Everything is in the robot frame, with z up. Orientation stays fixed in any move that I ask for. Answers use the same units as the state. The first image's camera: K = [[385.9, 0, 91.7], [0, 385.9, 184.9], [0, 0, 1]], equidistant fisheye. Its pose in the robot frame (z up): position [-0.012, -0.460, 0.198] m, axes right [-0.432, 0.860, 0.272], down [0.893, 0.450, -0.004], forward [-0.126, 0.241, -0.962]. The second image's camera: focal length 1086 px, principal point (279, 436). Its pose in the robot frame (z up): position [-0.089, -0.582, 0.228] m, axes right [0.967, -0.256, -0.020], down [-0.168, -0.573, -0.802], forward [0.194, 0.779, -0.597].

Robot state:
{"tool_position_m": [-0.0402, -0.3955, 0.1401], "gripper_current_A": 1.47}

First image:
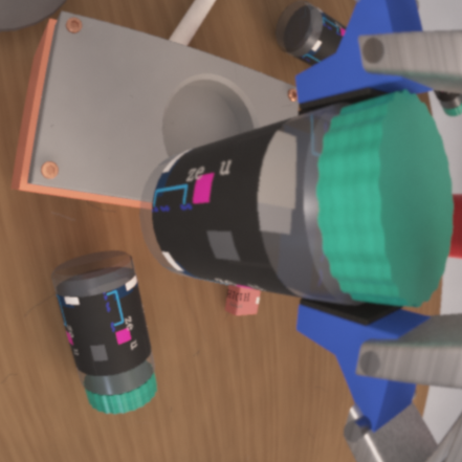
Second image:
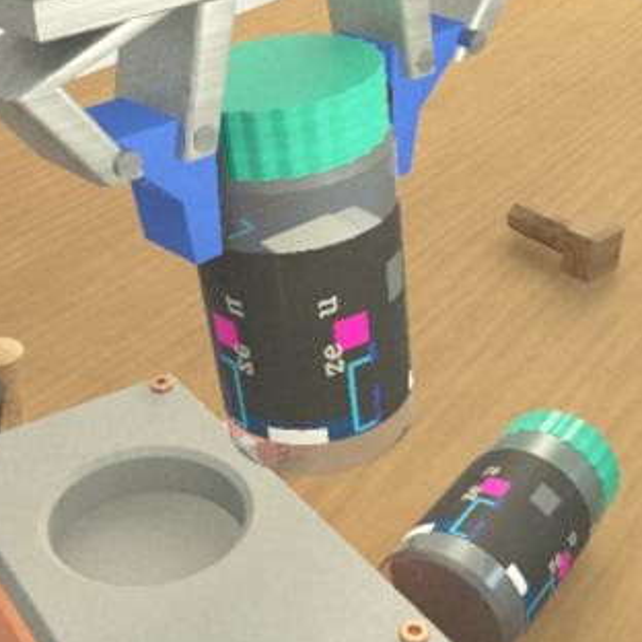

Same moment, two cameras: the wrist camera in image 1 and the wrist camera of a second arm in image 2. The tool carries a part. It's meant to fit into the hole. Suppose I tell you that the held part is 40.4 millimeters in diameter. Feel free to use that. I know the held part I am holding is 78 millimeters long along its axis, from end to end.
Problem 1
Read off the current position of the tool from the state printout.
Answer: [-0.0402, -0.3955, 0.1401]
